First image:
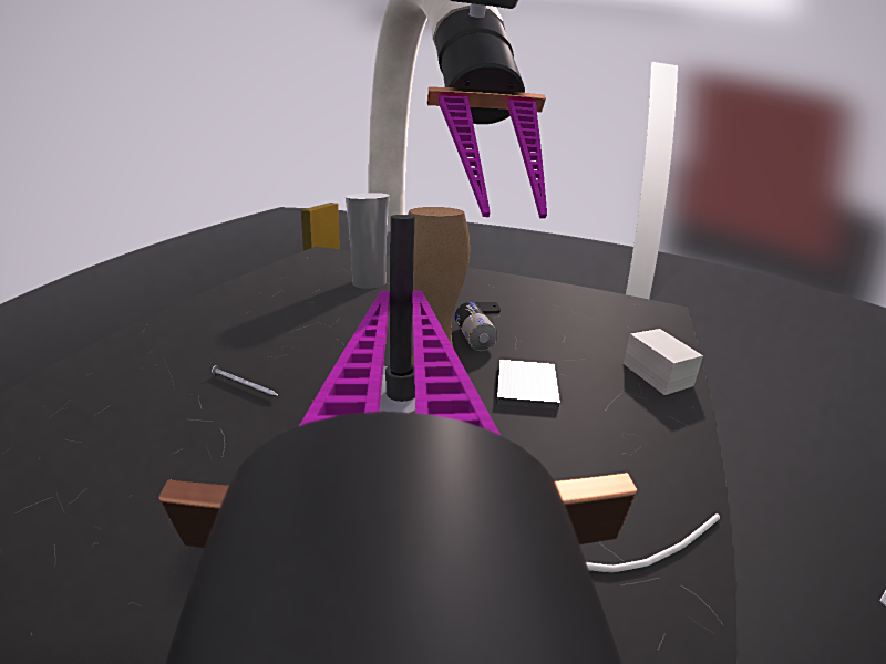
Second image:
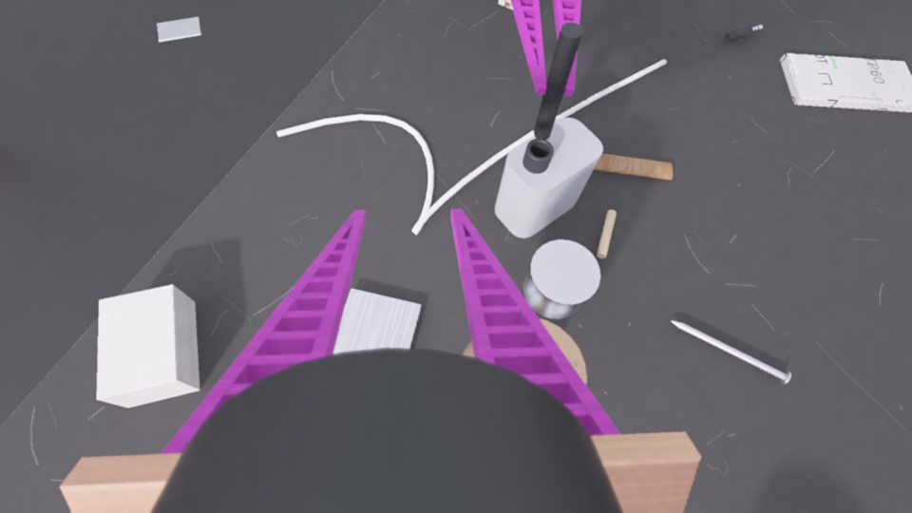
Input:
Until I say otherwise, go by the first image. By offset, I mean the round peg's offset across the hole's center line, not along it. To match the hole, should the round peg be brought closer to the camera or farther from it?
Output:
Farther

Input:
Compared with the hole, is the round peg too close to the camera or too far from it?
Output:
Too close

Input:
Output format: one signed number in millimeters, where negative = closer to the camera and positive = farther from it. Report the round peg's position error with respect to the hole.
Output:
-6.9
